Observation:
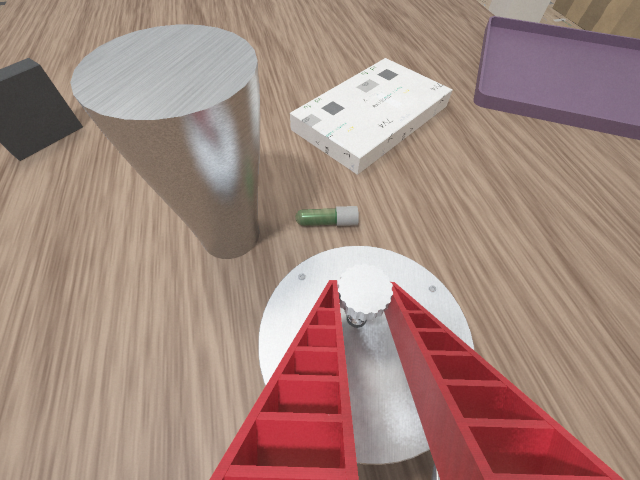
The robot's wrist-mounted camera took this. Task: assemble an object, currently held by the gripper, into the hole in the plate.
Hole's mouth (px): (356, 317)
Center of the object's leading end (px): (357, 316)
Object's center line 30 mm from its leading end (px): (364, 291)
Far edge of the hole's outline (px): (359, 308)
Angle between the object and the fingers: 51 degrees
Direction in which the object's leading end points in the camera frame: [-0.01, 0.56, 0.83]
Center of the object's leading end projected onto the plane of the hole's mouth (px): (356, 317)
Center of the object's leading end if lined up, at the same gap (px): (357, 316)
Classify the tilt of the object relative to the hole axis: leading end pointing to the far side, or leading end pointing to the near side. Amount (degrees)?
0 degrees
